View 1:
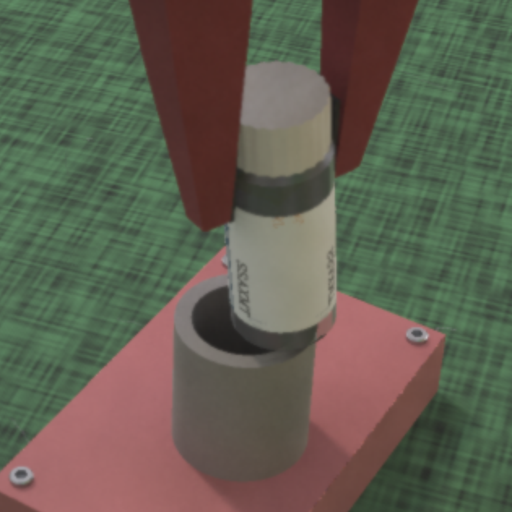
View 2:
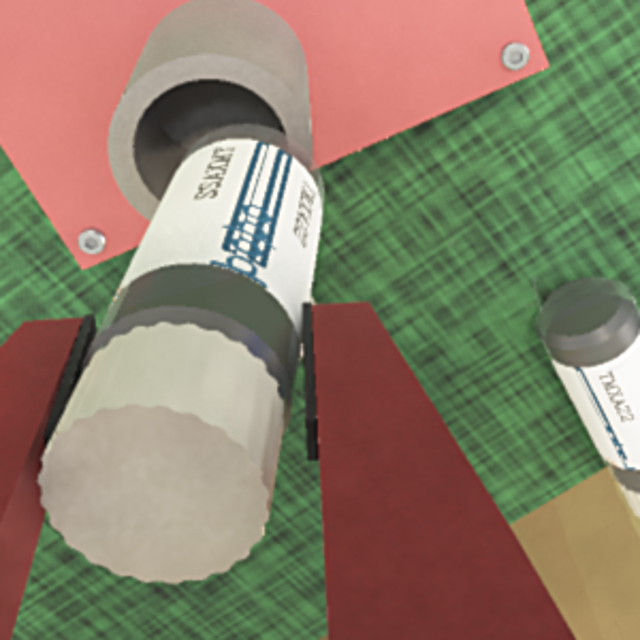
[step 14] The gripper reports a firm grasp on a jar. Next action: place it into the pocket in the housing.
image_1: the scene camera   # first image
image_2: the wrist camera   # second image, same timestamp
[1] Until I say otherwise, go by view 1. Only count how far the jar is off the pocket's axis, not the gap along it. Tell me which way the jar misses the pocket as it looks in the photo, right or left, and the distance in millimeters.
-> Right, 8.4 millimeters
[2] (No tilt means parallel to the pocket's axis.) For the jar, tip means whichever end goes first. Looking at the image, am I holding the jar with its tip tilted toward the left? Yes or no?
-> No
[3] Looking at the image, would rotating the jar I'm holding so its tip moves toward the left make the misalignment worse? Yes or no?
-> No
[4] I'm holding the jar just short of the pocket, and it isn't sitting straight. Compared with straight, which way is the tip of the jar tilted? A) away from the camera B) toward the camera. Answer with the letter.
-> A
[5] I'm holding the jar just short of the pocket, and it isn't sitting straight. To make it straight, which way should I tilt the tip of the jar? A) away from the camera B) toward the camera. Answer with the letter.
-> B
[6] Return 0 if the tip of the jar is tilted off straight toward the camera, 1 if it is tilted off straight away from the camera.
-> 1
